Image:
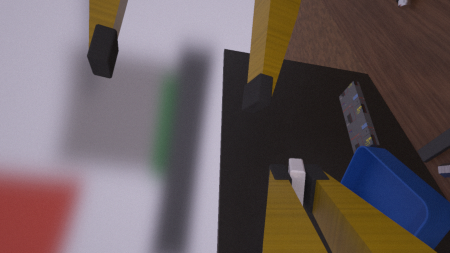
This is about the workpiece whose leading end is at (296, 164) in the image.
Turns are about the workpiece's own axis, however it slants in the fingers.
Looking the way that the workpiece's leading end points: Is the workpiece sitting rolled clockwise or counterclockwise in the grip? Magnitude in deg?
12° counterclockwise
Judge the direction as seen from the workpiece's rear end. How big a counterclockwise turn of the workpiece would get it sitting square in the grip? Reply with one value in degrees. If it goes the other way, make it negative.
-12
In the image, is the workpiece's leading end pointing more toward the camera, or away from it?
Toward
